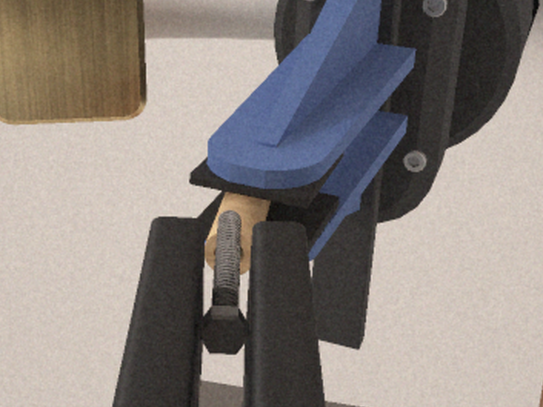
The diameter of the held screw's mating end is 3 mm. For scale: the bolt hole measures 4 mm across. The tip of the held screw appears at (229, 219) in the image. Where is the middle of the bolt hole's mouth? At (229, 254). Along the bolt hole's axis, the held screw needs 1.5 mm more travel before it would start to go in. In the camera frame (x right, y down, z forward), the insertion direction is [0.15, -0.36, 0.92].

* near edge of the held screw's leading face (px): (232, 209)
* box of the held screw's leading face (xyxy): [218, 209, 240, 229]
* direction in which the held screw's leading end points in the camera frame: [0.01, -0.37, 0.93]
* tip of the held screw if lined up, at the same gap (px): (227, 259)
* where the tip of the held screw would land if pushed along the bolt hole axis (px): (231, 214)
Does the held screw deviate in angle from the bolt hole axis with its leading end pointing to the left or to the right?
left
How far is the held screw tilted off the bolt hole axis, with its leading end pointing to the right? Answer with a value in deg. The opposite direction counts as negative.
-8
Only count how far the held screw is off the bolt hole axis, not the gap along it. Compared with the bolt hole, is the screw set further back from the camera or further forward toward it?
Further forward
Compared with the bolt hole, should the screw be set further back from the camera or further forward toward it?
Further back
